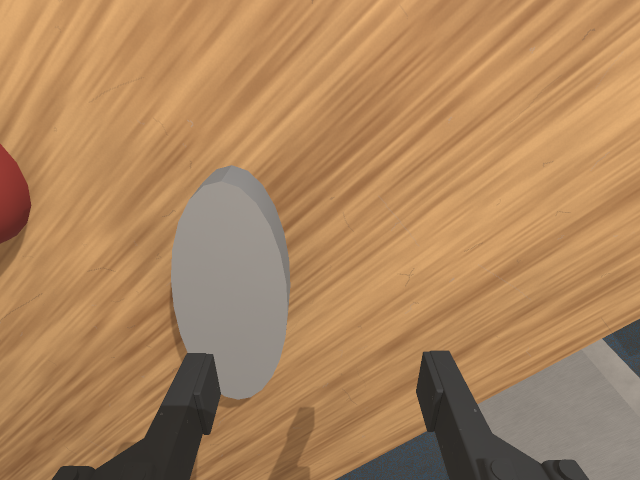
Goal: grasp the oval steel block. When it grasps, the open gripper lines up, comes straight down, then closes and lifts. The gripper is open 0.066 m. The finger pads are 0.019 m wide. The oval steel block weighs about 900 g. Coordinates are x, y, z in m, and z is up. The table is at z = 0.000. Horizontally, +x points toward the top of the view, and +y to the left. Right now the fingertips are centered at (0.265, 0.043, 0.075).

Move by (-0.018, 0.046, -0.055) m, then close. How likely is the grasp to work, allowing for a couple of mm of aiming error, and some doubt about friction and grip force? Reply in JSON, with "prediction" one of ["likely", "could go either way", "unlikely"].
{"prediction": "could go either way"}
